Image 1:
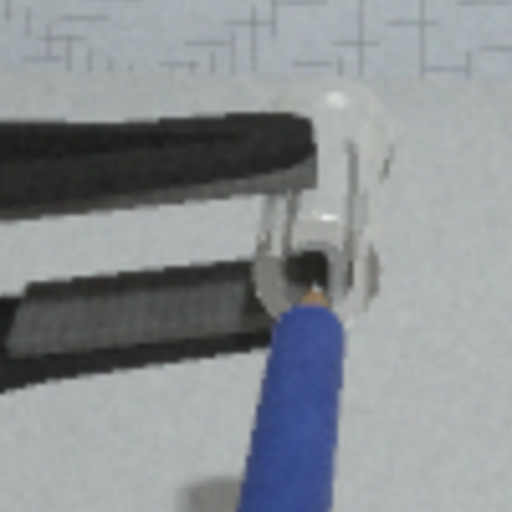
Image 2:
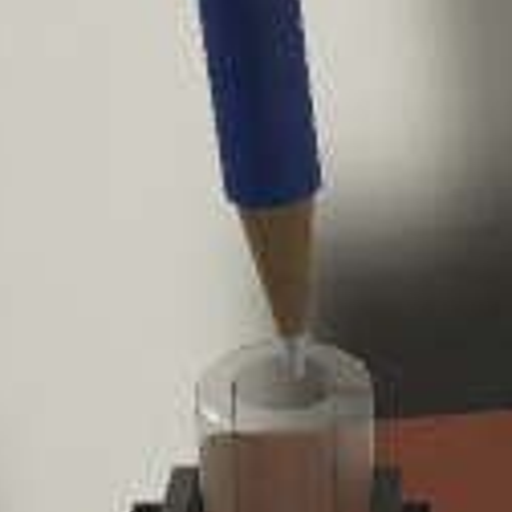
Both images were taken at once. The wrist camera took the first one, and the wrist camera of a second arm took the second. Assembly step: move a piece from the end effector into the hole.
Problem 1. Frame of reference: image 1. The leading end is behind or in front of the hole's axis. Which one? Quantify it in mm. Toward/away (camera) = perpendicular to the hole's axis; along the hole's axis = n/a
1.3 mm behind
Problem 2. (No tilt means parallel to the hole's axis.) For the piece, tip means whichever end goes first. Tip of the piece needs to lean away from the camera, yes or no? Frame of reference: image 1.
No
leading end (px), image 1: (315, 288)
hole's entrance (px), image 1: (315, 275)
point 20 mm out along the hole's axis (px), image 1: (309, 350)
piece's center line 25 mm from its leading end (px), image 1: (305, 364)
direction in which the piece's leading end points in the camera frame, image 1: [0.00, -0.14, 0.99]
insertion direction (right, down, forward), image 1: [-0.01, -0.23, 0.97]
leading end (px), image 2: (298, 376)
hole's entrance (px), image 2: (283, 382)
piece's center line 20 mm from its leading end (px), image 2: (269, 158)
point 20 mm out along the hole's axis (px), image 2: (277, 164)
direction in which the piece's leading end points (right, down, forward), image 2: [0.10, 0.95, 0.28]
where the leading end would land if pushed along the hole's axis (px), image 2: (298, 383)
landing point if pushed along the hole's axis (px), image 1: (316, 285)
